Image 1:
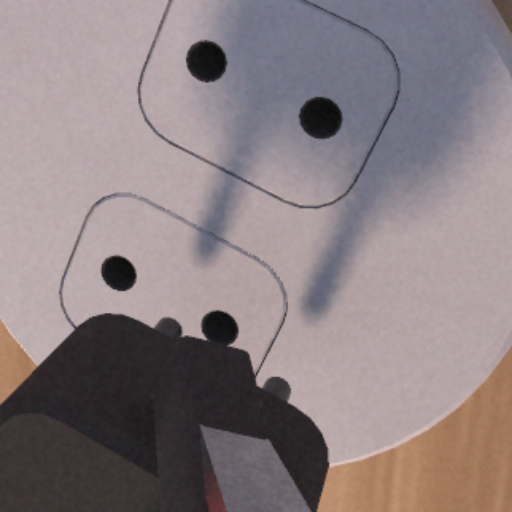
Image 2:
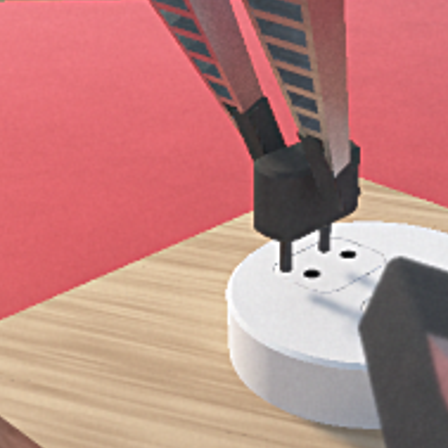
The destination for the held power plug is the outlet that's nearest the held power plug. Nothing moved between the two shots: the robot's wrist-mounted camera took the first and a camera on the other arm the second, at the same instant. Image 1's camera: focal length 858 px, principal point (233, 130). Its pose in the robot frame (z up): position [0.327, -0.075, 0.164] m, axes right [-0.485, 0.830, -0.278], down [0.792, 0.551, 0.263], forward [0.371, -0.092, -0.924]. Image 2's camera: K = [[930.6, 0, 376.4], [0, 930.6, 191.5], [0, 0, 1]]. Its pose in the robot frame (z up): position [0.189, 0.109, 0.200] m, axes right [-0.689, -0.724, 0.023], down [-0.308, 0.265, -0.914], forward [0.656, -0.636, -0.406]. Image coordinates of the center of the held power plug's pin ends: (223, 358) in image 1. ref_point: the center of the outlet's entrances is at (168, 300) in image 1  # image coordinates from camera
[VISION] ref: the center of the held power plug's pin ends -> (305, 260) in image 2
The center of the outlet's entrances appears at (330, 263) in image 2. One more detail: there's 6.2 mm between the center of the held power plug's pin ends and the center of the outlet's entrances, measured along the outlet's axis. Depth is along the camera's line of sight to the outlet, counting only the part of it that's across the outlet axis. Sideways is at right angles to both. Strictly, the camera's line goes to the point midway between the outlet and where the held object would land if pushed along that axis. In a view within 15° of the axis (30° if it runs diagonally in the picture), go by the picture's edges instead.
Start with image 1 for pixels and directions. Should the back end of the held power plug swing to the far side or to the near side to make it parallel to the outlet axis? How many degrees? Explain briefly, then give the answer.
Leading end at (223, 358)
30 mm back along its center line: (156, 473)
If it were straight, that would be at (153, 481)
The difference has a component of 7.9 px to the near side
At about 6.37 px/mm, that's 7.9 / 6.37 = 1.2 mm
Its back end leans asin(1.2 / 30) = 2° that way, so its leading end points to the far side
Final answer: 2 deg to the far side
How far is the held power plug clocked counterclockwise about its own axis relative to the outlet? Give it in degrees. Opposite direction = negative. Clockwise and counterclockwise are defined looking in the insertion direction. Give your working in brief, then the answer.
Across its leading end, its midline runs from (158, 322) to (290, 394)
Matched to the outlet, that would run from (158, 322) to (290, 394)
So it's rolled about 0°
Final answer: 0
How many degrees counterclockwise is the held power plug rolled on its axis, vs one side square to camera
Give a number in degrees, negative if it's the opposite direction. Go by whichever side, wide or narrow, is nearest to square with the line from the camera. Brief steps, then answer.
Across its leading end, its midline runs from (158, 322) to (290, 394)
Square to the camera, that would run from (160, 319) to (288, 397)
So it's rolled about 3° counterclockwise
Final answer: 3
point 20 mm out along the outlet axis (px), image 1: (120, 363)
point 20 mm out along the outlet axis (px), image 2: (330, 212)
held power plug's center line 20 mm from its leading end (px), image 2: (306, 207)
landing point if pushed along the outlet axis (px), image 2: (305, 276)
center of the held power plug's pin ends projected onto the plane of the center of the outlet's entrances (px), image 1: (234, 338)
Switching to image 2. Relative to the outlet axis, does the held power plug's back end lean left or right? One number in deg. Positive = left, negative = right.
-2
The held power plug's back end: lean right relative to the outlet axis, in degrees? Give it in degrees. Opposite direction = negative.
2
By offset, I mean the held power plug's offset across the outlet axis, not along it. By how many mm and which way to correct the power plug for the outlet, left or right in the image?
8.7 mm right
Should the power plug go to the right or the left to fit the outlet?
It should go to the right.
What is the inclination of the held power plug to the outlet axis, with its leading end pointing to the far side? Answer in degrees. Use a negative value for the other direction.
2
